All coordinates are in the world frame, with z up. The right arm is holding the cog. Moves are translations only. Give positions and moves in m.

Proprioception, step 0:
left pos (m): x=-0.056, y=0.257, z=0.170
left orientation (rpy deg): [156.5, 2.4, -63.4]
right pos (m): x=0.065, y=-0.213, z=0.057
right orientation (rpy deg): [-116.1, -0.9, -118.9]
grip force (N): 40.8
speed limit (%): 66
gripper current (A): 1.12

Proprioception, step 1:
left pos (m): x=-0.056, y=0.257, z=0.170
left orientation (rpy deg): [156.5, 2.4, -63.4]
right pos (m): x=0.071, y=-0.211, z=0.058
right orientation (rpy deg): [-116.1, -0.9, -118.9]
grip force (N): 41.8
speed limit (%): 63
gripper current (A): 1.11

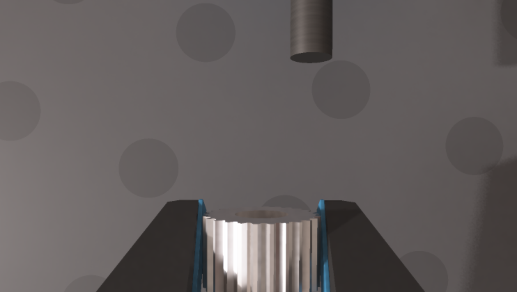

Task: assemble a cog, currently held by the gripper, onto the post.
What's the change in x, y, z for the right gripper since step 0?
x=0.006, y=0.002, z=0.001
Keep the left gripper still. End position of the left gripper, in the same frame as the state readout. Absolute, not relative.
x=-0.056, y=0.257, z=0.170
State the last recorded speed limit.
63%
